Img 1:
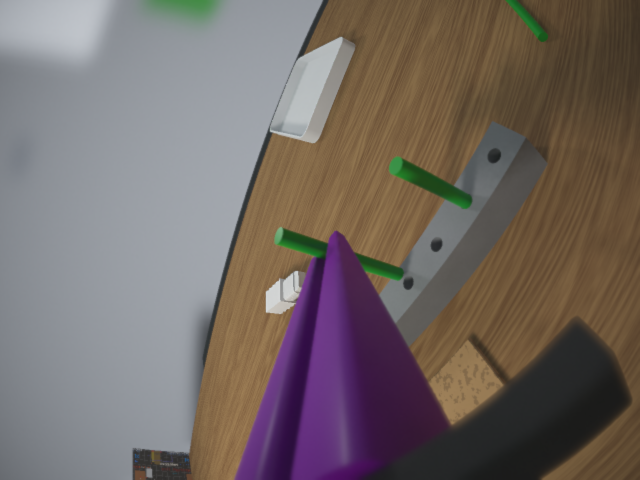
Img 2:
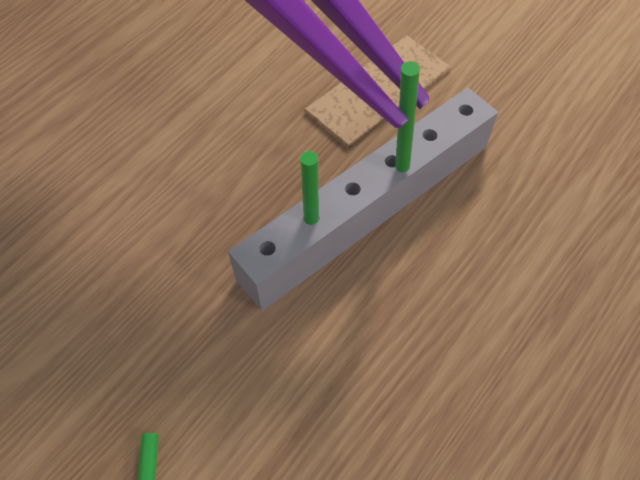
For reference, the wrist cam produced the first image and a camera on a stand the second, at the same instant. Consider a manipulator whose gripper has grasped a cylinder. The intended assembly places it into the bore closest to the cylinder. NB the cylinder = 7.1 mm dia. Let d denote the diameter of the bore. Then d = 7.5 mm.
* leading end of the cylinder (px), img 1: (398, 274)
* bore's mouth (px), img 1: (408, 282)
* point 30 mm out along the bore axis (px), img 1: (363, 274)
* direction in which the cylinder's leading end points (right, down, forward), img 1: [0.82, 0.28, 0.50]
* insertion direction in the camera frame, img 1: [0.86, 0.20, 0.47]
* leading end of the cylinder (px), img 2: (402, 166)
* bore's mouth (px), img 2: (392, 161)
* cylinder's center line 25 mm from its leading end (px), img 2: (405, 136)
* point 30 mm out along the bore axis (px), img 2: (398, 121)
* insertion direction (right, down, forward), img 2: [0.01, 0.49, 0.87]
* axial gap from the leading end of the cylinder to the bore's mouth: 2.7 mm
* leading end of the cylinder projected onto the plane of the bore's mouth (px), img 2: (402, 169)
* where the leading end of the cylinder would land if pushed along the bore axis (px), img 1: (402, 274)
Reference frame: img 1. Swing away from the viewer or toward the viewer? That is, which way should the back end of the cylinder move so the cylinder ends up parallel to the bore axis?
away
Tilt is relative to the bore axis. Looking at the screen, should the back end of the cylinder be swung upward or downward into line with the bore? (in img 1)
downward
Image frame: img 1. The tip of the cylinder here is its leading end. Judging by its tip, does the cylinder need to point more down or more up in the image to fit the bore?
up
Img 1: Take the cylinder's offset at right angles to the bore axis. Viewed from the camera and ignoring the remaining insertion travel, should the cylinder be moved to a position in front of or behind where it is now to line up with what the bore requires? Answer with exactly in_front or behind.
in_front
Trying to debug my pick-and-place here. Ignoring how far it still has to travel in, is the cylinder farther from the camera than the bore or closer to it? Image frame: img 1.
Farther
